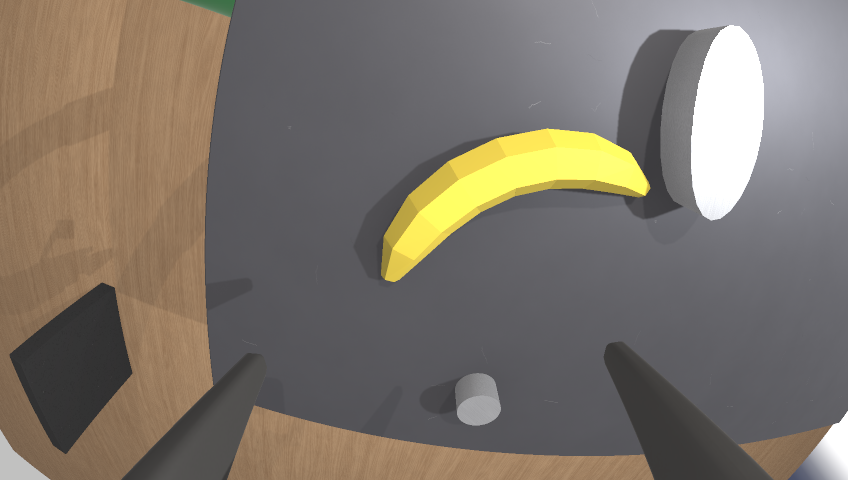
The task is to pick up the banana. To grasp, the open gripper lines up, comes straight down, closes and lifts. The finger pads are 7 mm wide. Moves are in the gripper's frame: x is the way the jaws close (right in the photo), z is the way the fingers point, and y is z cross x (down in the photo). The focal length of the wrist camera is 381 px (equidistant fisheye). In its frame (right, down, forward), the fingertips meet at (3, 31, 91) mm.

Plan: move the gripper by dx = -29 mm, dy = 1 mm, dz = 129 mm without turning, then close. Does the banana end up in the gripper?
No.

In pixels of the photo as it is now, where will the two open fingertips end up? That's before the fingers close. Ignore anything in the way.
(302, 221) and (459, 215)

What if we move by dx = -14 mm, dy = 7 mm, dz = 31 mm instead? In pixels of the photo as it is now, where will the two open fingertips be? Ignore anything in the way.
(265, 321) and (527, 316)

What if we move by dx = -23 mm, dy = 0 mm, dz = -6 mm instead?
(185, 369) and (526, 376)

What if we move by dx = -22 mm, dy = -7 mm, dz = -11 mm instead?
(174, 358) and (541, 364)

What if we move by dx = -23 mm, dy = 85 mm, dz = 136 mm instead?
(335, 335) and (467, 333)

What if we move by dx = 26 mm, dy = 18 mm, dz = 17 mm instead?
(376, 376) and (642, 355)

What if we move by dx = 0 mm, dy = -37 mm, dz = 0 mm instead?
(231, 228) and (630, 215)

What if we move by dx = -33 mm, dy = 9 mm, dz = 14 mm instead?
(201, 350) and (477, 355)
